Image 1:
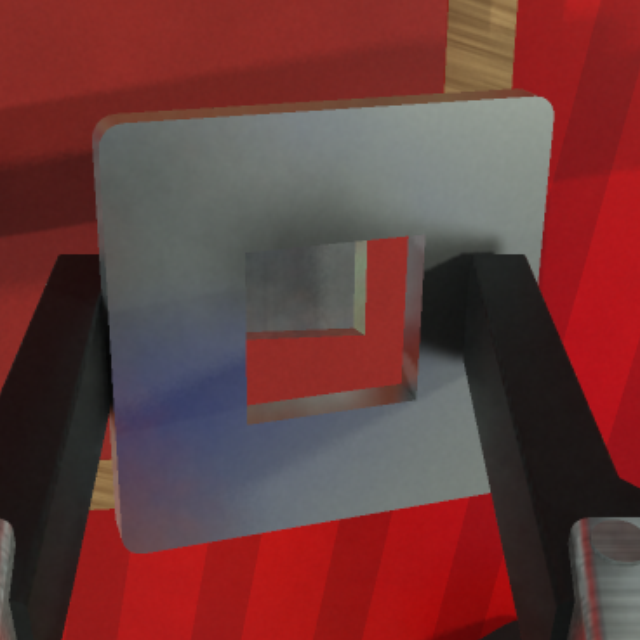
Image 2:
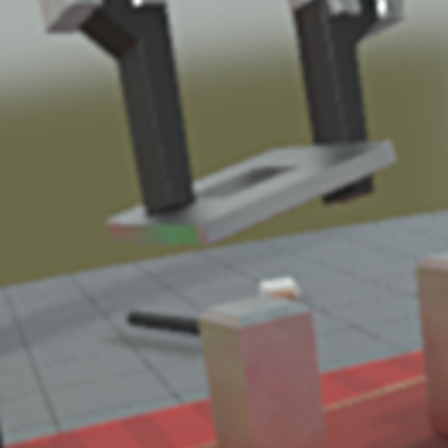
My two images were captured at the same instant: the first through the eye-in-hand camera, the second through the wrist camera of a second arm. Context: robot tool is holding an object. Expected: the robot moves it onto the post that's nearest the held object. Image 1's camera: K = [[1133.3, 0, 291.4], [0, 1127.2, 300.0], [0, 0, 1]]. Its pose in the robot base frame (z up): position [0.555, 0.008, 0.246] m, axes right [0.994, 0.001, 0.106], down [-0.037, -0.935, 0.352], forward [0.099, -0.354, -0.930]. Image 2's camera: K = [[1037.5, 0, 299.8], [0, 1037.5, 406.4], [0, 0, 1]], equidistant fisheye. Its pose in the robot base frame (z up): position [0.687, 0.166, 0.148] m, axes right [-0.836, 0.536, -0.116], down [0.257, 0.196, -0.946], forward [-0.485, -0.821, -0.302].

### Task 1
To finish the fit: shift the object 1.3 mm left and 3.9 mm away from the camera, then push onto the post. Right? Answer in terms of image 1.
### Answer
No. Swing the object's tail end 11° left and 5° toward the camera, pivoting on its leading end. Then make that move, and push it straight on.
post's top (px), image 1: (298, 277)
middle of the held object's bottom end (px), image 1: (322, 315)
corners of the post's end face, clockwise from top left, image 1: (240, 224), (355, 221), (353, 328), (241, 332)
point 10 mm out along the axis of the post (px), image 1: (306, 302)
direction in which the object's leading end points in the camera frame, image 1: [-0.31, -0.36, 0.88]
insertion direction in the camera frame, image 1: [-0.11, -0.35, 0.93]
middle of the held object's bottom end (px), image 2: (248, 201)
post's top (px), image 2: (253, 305)
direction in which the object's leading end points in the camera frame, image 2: [0.30, 0.88, 0.37]
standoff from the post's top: 25.0 mm
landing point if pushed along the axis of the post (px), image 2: (261, 307)
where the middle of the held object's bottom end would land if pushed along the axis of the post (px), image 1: (298, 249)

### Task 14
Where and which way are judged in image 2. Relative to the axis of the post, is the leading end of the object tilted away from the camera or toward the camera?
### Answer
away

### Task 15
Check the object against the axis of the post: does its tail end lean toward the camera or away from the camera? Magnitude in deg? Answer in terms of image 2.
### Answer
toward, 4°
